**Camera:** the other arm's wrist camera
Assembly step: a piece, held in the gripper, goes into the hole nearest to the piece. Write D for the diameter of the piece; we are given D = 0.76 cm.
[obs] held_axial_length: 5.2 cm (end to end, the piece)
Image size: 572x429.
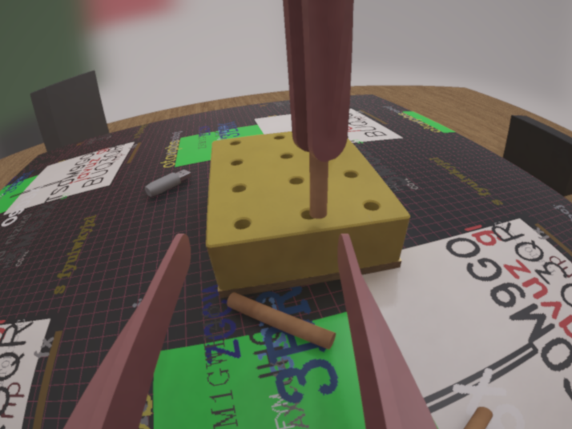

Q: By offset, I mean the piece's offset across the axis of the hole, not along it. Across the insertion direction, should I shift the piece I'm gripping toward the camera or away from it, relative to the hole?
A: I should shift it away from the camera.
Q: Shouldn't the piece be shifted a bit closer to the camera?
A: No
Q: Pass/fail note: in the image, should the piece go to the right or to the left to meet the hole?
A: To the left
